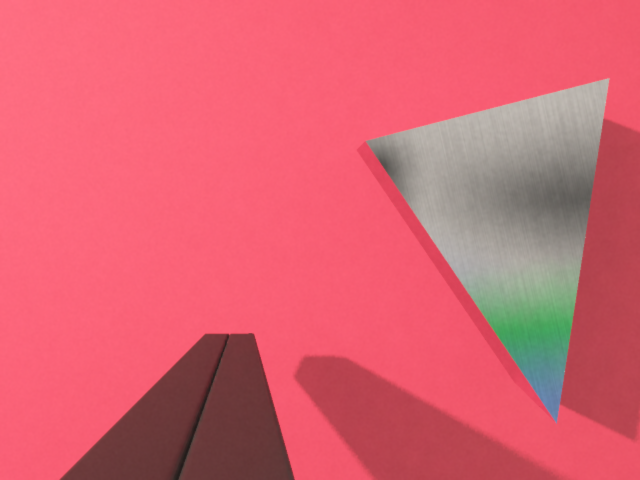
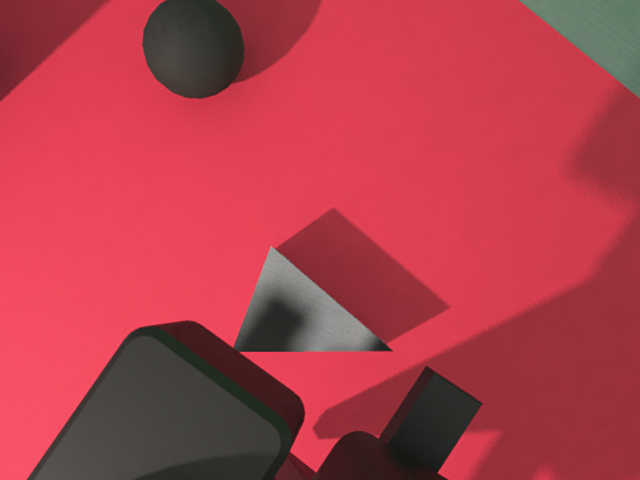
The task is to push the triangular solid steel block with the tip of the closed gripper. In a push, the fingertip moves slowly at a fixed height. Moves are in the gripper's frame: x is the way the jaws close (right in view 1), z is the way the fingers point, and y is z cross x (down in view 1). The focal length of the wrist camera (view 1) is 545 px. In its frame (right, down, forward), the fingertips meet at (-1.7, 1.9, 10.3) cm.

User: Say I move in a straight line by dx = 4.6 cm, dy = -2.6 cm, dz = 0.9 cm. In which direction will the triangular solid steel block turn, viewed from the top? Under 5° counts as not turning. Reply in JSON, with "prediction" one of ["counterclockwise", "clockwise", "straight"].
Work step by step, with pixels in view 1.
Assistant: The push goes from (230, 343) to (475, 193).
In view 1, it goes mostly right.
The center of mass is at (491, 215). Projected to the push's height, it's at (497, 216).
The push's line passes above the center of mass.
Pushing right, above the center of mass, turns it clockwise.
Answer: {"prediction": "clockwise"}

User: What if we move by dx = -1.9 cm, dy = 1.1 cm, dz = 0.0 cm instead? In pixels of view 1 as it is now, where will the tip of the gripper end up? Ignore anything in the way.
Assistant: (137, 389)

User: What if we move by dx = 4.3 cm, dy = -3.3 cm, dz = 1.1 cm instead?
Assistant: (459, 157)

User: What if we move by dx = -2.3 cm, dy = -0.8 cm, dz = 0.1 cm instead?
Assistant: (104, 307)
